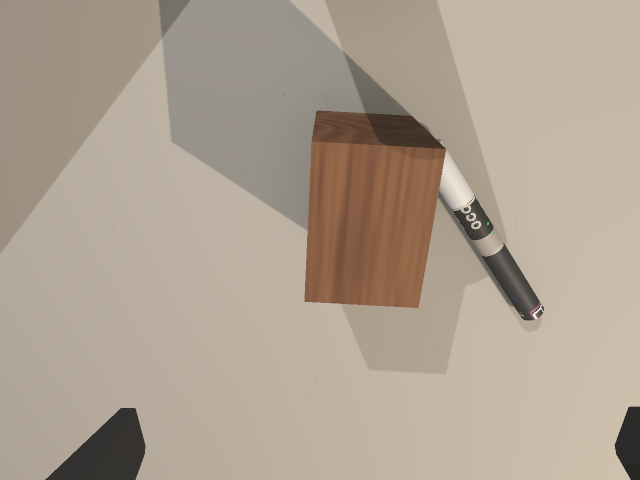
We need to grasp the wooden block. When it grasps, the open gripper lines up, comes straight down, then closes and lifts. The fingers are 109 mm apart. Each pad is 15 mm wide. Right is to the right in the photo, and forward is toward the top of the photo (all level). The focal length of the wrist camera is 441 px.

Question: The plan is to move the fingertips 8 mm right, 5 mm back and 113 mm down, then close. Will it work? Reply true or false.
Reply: true

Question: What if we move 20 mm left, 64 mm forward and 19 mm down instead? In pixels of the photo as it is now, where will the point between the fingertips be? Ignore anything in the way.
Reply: (288, 127)

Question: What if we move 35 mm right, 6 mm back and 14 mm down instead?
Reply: (507, 402)
